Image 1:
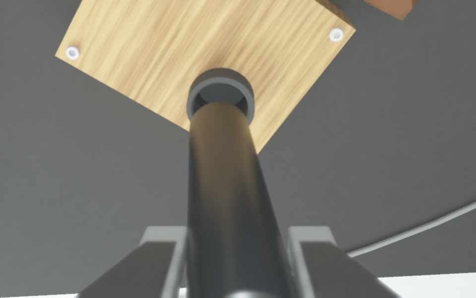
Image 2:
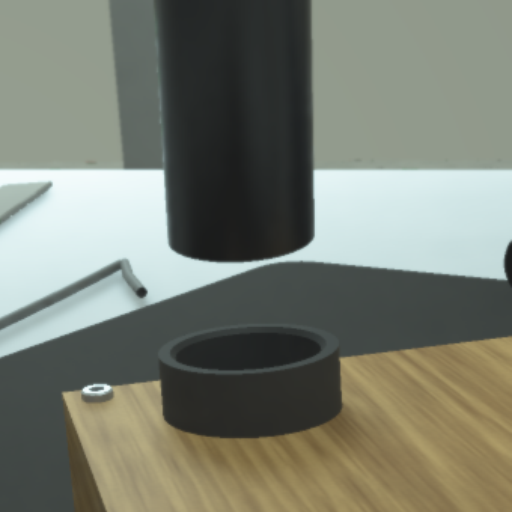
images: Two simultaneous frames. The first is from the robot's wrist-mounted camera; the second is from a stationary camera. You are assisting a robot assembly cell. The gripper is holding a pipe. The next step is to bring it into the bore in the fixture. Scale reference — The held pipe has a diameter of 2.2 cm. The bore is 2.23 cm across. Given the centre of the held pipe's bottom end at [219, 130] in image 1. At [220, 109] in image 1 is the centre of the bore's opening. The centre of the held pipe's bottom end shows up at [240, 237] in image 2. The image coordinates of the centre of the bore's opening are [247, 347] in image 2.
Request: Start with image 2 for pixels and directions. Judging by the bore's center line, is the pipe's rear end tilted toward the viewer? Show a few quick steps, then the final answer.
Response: If it were straight, the pipe would be seen about 78° from end-on
It's seen about 70° from end-on
Its rear end leans 78 - 70 = 8° toward the viewer, so its tip points away from the viewer
So: yes
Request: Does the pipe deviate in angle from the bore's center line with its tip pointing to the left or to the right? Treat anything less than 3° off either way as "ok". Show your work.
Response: Tip at [240, 237]
30 mm back along its center line: [233, 43]
If it were straight, that would be at [226, 39]
The difference has a component of 6.1 px to the right
At about 7.04 px/mm, that's 6.1 / 7.04 = 0.9 mm
Its rear end leans asin(0.9 / 30) = 2° that way, so its tip points to the left
So: ok
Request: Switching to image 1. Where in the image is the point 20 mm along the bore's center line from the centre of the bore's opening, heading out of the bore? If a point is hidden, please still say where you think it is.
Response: [219, 133]
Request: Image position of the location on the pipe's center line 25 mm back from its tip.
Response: [222, 158]
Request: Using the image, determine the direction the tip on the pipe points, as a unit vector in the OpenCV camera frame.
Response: [-0.08, -0.40, 0.91]
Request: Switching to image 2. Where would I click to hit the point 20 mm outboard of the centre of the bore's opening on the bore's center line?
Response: [238, 223]
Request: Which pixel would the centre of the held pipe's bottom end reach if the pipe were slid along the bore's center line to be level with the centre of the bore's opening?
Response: [247, 347]
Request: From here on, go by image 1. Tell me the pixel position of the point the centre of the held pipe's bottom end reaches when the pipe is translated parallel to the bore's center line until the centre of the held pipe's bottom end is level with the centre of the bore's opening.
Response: [220, 109]
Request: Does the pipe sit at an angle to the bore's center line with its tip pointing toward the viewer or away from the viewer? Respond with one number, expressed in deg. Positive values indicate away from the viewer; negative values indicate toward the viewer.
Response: 7
